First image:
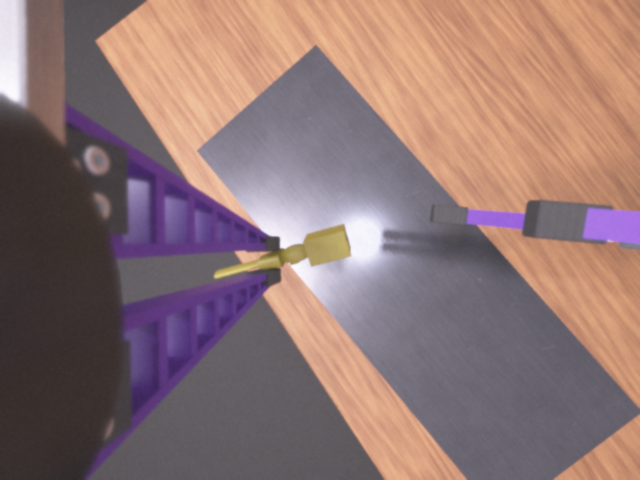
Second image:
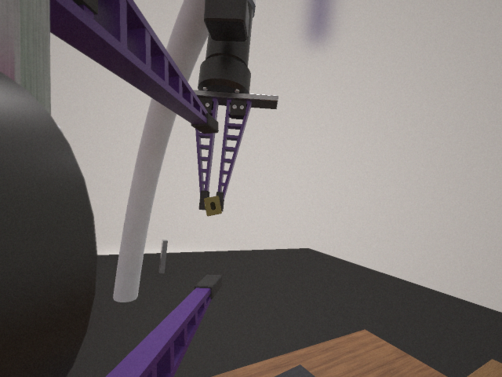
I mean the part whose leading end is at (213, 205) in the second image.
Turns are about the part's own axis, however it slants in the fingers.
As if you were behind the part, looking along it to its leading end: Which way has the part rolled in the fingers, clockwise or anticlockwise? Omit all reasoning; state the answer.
Clockwise
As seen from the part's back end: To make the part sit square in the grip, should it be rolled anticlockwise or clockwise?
Anticlockwise
